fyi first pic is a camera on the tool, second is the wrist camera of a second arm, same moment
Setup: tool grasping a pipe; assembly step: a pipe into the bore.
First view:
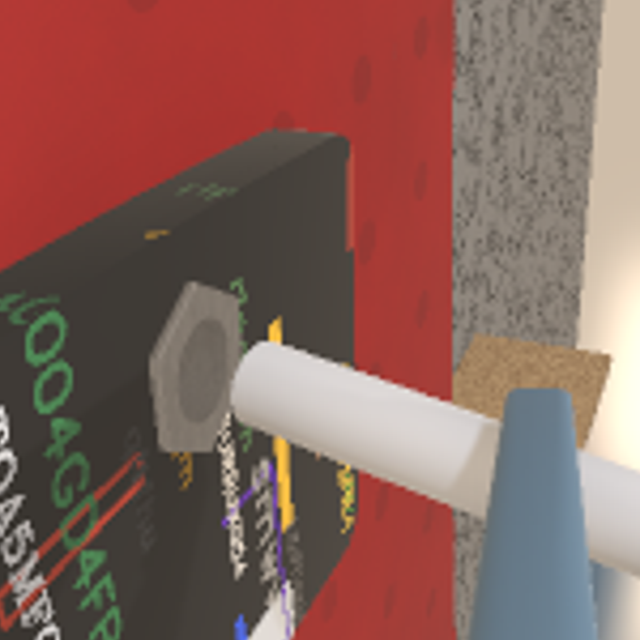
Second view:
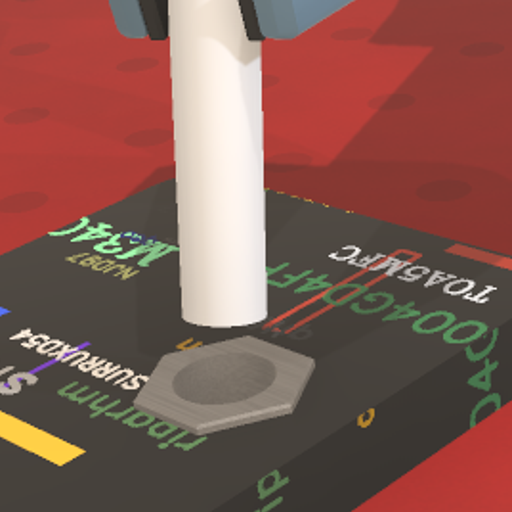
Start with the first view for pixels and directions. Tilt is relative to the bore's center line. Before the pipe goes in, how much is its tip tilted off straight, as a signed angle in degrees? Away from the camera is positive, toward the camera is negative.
+9°

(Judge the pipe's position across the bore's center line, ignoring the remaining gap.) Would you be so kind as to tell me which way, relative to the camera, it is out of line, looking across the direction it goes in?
Toward the camera

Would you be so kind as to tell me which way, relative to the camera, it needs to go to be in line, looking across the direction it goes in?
Away from the camera

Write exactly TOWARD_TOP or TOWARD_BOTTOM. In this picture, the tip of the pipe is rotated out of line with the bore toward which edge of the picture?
TOWARD_TOP

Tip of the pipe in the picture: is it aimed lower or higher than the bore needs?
higher

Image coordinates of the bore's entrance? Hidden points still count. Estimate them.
(204, 370)

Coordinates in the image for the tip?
(258, 382)

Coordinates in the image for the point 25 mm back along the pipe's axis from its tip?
(423, 444)

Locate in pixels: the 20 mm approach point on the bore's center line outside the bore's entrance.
(340, 392)

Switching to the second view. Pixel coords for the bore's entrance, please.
(224, 378)

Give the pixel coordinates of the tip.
(224, 315)

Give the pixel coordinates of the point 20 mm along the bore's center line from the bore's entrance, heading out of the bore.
(202, 241)

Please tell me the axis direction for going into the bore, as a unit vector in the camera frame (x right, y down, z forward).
[0.09, 0.83, 0.56]

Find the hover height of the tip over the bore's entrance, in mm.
9 mm

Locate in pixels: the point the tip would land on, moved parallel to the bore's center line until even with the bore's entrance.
(234, 374)

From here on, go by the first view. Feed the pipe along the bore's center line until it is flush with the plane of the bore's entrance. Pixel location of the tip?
(199, 372)
